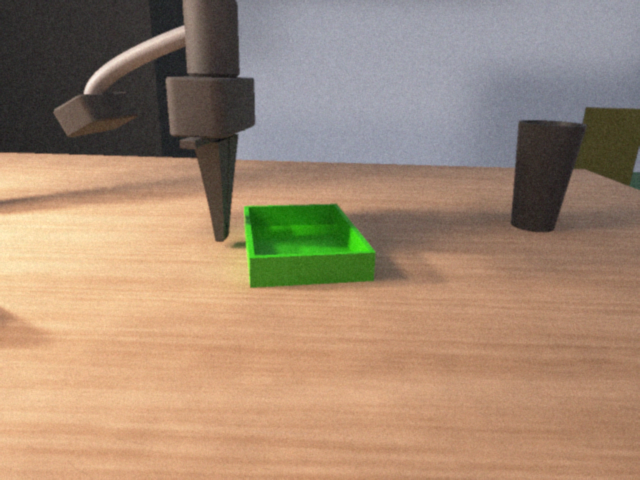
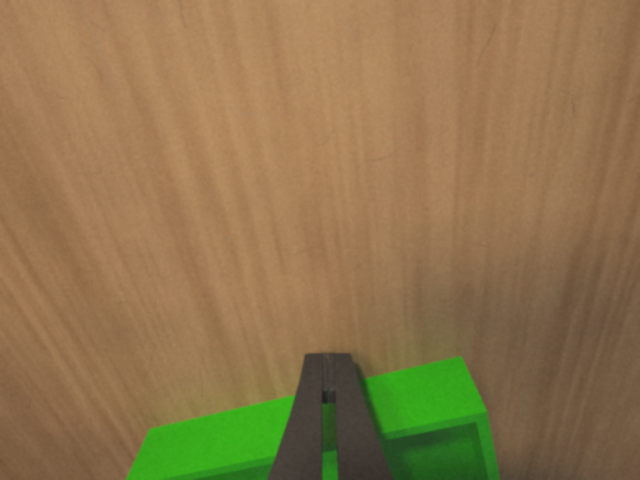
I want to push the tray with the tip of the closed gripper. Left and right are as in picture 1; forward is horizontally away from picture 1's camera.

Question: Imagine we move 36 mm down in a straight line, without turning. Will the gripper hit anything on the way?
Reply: Yes
